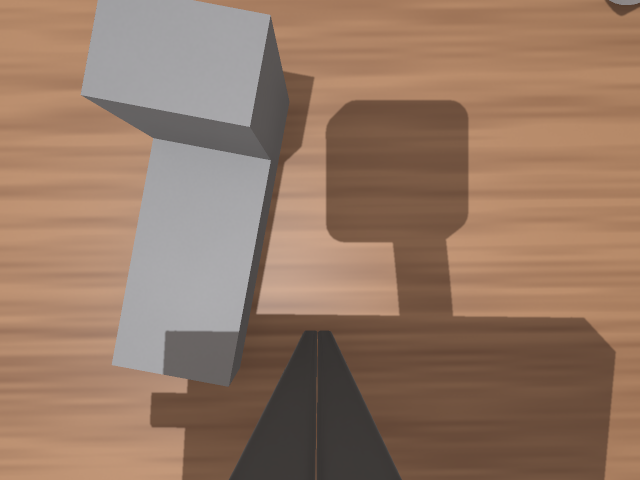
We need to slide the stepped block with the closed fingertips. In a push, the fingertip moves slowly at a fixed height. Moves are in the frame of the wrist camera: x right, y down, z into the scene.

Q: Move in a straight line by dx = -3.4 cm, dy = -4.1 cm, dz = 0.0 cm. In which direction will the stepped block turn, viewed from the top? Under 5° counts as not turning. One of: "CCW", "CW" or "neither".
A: CW
